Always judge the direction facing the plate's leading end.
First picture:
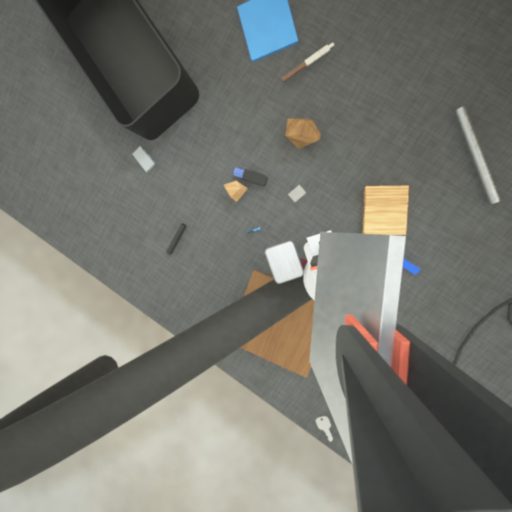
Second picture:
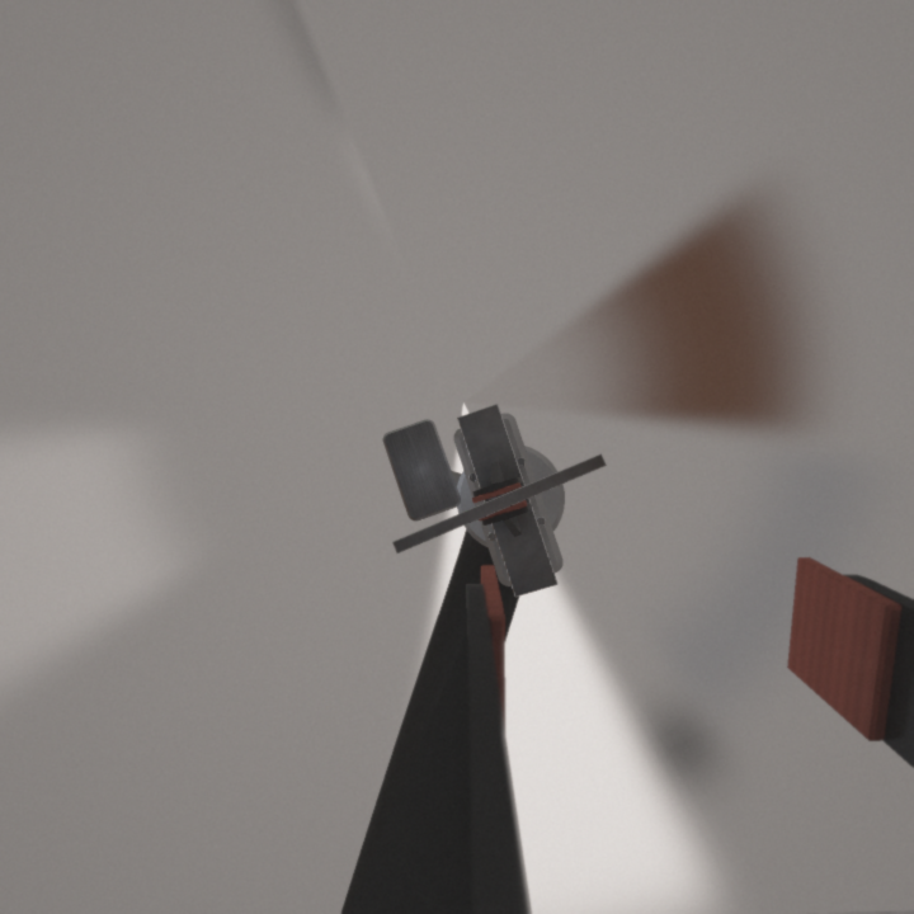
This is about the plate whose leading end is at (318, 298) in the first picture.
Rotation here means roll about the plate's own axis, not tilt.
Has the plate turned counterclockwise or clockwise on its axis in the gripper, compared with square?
Counterclockwise
